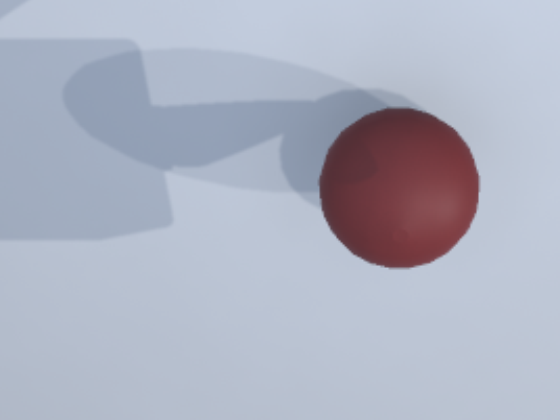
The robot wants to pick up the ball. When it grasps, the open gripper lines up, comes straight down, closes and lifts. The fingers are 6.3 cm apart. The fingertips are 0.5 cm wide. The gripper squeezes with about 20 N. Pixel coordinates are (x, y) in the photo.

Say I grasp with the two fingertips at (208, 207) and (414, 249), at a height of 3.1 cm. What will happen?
A finger hits the ball on the way in.
